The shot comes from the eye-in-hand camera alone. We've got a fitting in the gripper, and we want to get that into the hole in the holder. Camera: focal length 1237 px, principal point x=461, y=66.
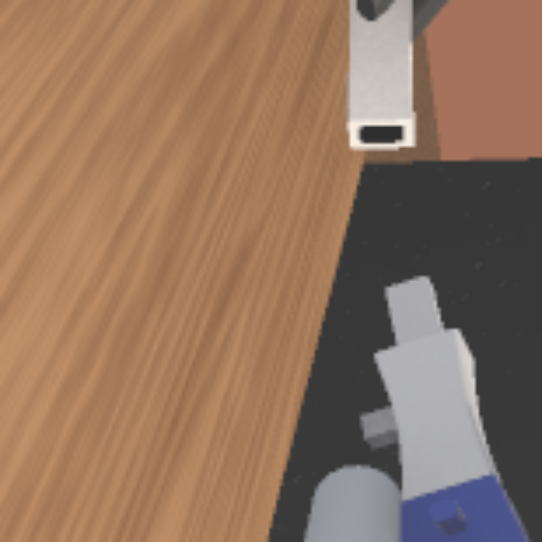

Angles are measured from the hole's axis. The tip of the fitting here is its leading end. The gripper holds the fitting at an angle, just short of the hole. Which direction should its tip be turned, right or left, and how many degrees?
Right, 10 degrees
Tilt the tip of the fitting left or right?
Right
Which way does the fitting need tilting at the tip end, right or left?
Right
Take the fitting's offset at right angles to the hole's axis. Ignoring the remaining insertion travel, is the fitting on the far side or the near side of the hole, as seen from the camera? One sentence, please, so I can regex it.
It is on the near side.
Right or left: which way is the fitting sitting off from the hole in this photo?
right
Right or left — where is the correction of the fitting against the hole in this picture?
Left
